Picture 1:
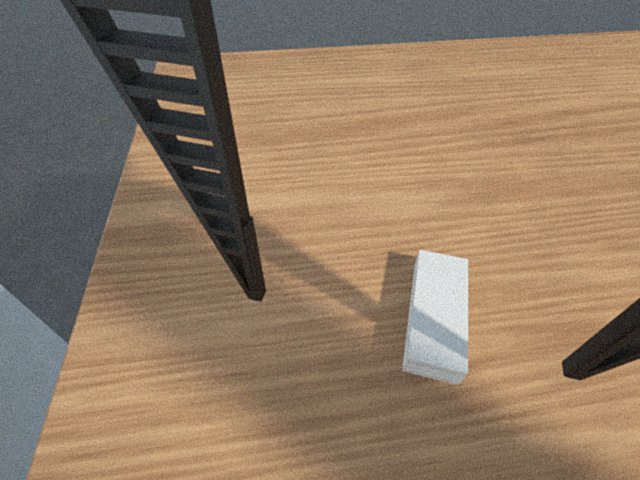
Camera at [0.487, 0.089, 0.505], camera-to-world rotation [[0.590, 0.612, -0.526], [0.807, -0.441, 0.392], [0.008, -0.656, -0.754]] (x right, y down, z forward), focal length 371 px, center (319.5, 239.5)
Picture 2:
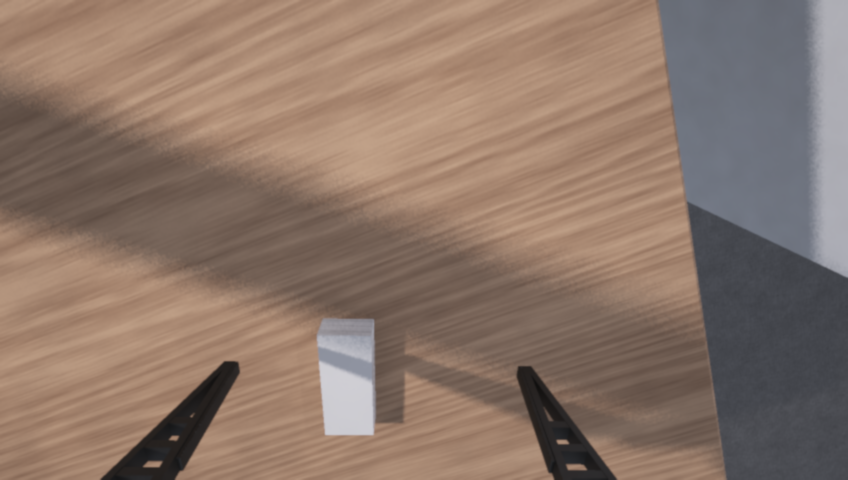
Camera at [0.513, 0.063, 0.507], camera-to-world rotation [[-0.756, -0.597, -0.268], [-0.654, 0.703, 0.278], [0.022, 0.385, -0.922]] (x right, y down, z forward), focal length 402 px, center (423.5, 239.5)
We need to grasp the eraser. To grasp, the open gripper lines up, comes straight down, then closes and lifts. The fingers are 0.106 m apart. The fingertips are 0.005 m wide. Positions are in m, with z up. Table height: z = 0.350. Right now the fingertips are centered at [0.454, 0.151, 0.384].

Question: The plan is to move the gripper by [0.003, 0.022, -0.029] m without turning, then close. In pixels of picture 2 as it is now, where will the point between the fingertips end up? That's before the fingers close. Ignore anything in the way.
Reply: [350, 352]

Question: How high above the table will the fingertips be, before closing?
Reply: 0.004 m

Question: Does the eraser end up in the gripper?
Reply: Yes.
